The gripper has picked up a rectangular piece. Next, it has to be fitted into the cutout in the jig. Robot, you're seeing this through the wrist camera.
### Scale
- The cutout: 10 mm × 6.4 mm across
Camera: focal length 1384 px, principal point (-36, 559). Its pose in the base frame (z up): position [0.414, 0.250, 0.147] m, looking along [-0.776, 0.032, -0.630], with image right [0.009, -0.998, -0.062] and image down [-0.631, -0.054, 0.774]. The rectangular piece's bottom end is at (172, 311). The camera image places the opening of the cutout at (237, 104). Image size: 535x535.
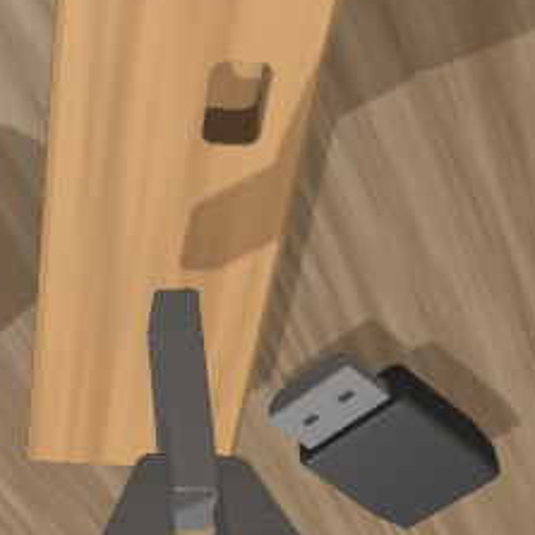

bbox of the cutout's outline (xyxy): [200, 61, 275, 146]
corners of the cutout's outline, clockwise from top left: (214, 61), (275, 63), (258, 146), (200, 143)
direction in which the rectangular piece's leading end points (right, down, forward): [0.00, -0.87, 0.49]
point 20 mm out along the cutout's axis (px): (249, 219)
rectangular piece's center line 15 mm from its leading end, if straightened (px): (176, 401)
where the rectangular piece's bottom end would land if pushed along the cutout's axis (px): (169, 268)

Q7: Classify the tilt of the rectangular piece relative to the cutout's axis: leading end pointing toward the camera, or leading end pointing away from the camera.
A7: toward

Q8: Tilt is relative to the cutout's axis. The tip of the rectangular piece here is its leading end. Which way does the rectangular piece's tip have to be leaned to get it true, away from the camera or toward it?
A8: Away

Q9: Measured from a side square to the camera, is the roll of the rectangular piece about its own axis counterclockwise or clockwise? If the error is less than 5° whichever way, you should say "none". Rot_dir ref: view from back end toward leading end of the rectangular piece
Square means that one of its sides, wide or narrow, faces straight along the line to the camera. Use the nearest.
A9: clockwise

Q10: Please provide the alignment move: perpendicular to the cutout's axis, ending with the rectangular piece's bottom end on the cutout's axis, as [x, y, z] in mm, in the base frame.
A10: [22.5, -4.4, 0.0]

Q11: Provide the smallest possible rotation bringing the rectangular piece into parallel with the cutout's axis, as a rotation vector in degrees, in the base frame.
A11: [-4, 10, 0]

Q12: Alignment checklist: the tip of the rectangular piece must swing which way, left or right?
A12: right

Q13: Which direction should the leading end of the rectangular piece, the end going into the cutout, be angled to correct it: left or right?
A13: right

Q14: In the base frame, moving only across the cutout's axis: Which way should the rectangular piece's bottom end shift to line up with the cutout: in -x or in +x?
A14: +x

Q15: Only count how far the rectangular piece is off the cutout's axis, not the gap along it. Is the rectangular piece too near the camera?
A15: No

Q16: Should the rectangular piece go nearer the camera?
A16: Yes
